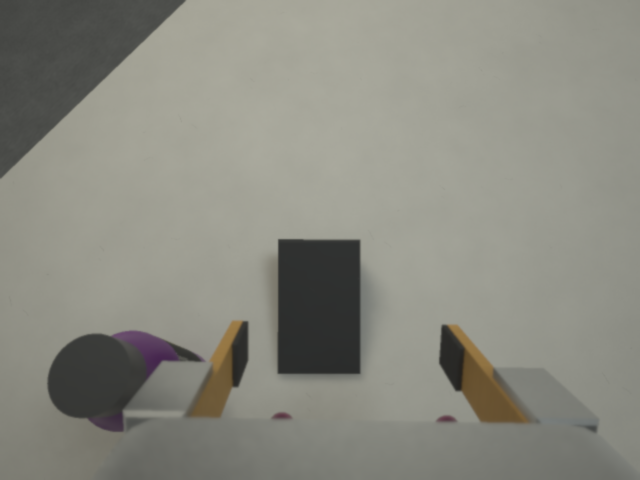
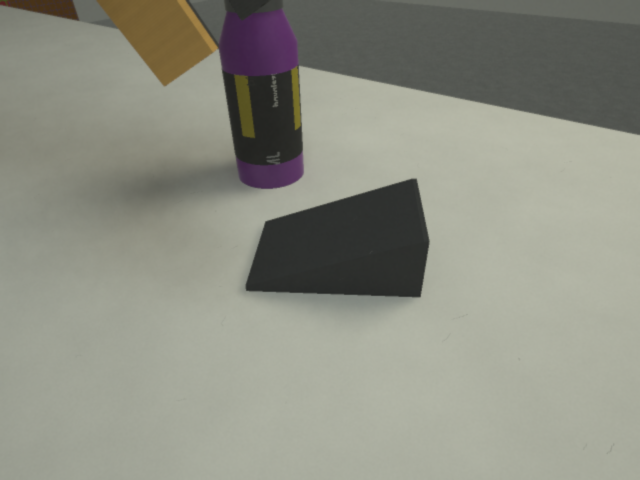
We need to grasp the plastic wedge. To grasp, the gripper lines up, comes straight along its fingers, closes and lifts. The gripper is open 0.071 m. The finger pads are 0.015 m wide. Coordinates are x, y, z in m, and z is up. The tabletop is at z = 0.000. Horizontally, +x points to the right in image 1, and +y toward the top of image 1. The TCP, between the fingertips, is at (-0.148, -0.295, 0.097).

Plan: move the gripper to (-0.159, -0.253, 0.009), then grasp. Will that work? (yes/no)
yes

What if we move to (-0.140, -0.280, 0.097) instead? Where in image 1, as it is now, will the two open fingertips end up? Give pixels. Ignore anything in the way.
(271, 301) and (456, 304)

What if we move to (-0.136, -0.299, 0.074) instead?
(284, 358) and (455, 361)

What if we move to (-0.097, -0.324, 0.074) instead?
(380, 423) and (558, 426)

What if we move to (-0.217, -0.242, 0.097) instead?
(87, 209) and (260, 212)

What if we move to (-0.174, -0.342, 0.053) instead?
(196, 466) and (362, 469)

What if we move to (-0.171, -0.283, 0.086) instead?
(196, 313) and (372, 316)

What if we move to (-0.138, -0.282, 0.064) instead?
(283, 320) and (440, 323)

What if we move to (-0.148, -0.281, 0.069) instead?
(259, 315) and (420, 318)
